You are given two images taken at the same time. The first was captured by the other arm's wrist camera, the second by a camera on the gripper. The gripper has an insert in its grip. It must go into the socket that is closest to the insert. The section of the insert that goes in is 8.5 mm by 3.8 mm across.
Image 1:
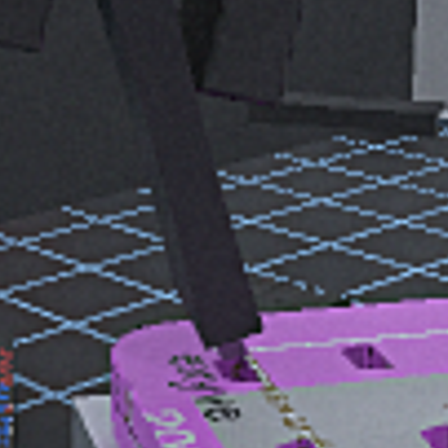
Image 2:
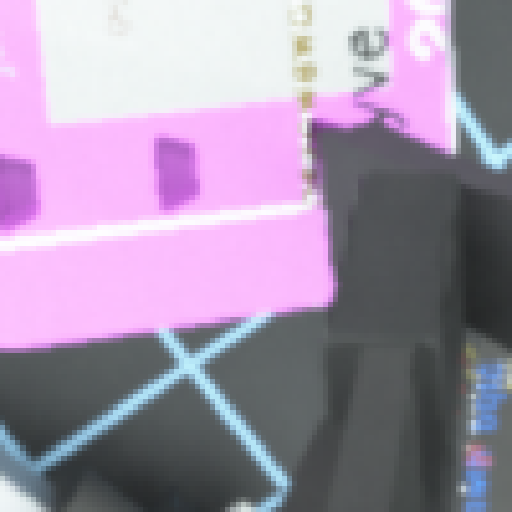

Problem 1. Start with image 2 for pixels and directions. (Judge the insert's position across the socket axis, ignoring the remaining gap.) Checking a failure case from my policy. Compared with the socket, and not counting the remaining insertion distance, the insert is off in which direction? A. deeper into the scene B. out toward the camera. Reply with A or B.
A
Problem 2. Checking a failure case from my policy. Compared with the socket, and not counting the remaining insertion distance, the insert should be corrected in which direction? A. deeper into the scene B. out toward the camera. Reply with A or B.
B
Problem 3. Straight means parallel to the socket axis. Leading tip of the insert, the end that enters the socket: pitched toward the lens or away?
Away
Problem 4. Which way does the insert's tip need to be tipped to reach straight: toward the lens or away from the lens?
Toward the lens, by 5°.
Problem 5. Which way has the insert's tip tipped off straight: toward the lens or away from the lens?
Away from the lens, by 5°.
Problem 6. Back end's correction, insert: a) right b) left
b
